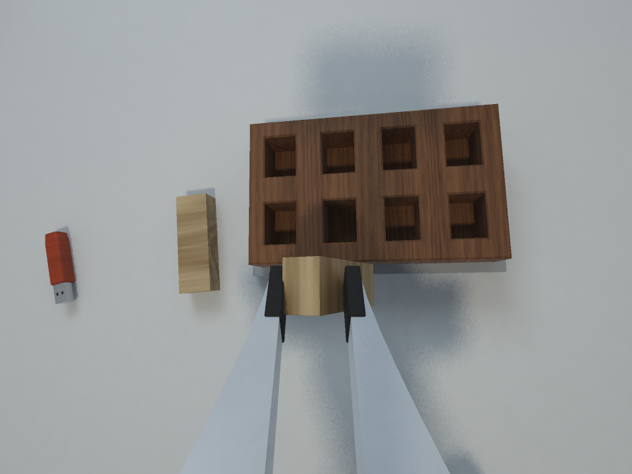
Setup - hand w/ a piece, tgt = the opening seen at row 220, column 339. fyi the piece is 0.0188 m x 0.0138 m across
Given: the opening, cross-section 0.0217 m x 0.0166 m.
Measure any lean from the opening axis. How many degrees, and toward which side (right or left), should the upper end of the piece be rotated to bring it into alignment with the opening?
17° to the right
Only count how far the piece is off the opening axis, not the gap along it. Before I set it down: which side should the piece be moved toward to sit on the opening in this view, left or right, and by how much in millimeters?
Left, 9.6 millimeters
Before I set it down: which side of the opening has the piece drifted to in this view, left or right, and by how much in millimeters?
Right, 9.6 millimeters
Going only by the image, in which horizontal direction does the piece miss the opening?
Rightward
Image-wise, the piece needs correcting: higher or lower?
Higher
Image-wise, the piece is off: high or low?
Low
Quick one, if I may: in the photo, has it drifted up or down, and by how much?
Down, 32.0 mm
